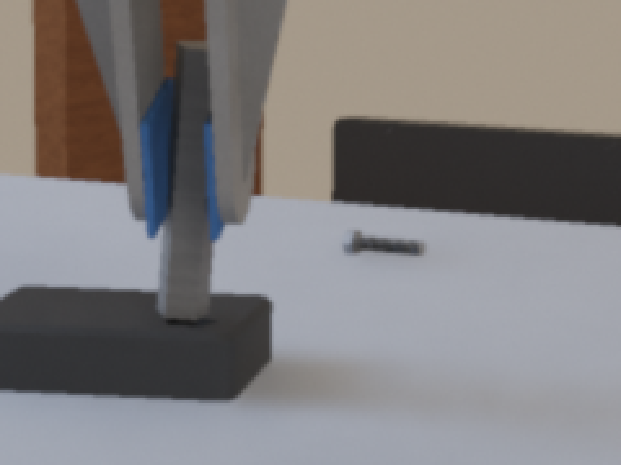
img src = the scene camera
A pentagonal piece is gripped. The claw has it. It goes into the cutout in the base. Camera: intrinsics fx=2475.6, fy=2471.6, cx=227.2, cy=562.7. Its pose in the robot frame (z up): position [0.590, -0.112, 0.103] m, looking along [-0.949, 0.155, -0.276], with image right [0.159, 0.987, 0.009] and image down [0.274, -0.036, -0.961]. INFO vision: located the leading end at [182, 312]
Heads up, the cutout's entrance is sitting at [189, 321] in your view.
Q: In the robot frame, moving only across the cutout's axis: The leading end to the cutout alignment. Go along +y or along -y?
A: +y
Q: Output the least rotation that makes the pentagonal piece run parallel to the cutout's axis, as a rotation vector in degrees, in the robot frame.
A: [3, -6, 0]
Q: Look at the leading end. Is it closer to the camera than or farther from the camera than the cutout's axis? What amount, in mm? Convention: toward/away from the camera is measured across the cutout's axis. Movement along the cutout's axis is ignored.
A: Can't tell exactly from this view: probably between 9 mm closer and 3 mm farther. A closer look or another angle would help.
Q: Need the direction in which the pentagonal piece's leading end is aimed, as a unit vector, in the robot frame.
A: [-0.10, -0.06, -0.99]
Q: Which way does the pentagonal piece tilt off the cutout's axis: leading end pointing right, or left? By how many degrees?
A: Left, 4 degrees
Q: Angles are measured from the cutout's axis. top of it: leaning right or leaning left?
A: right
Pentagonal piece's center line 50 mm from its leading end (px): [201, 60]
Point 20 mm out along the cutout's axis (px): [190, 221]
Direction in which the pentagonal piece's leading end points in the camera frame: [-0.08, 0.93, 0.36]
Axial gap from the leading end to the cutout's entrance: 2 mm
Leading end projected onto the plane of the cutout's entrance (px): [182, 321]
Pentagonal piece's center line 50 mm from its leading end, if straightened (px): [182, 57]
